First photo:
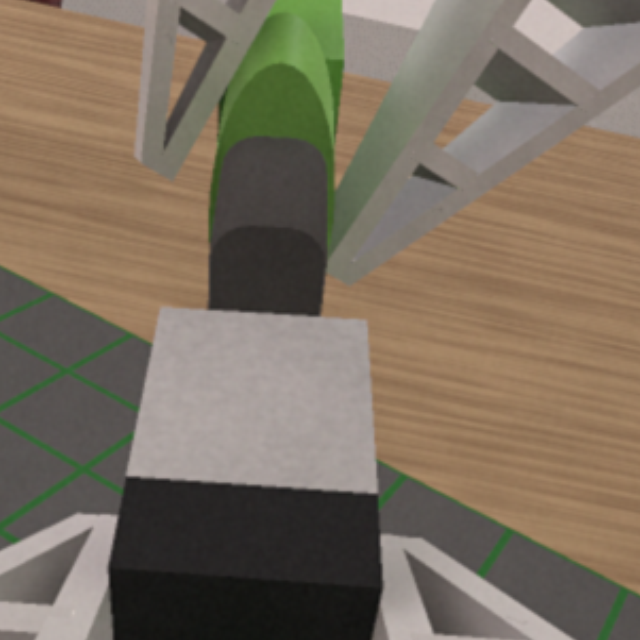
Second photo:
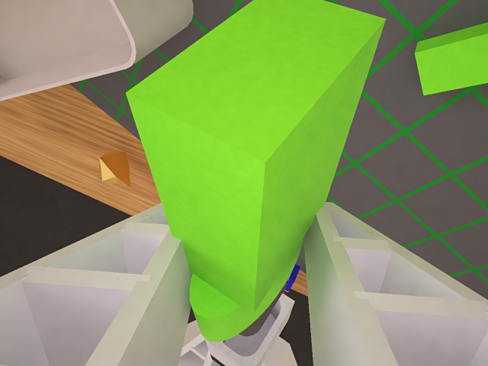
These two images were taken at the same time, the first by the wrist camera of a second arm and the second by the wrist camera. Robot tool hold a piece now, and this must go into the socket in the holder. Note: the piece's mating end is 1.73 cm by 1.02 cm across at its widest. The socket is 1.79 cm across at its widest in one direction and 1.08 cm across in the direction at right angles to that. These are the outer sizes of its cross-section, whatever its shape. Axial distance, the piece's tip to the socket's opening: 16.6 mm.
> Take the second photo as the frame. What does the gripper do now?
It's lined up and straight, so push it straight in.
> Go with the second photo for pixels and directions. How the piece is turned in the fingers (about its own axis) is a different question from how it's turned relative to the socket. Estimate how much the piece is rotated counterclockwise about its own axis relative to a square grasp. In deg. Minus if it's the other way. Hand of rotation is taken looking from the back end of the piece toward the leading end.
-29.5
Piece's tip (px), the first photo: (264, 310)
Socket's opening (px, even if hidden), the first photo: (255, 430)
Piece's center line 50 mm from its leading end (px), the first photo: (279, 85)
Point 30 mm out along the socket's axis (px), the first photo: (269, 231)
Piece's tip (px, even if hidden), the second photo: (253, 296)
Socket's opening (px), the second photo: (251, 319)
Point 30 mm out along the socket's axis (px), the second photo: (254, 273)
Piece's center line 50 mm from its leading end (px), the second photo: (264, 141)
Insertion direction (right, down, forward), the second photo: [0.00, 0.61, 0.79]
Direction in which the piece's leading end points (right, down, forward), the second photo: [0.00, 0.61, 0.79]
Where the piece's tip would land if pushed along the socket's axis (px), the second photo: (251, 319)
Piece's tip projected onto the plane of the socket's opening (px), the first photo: (255, 432)
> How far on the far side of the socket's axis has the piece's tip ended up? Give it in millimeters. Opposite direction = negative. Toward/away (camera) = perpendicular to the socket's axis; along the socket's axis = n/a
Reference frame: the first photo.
0.2
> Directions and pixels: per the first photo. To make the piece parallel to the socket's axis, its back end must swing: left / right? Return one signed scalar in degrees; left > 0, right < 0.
0.0
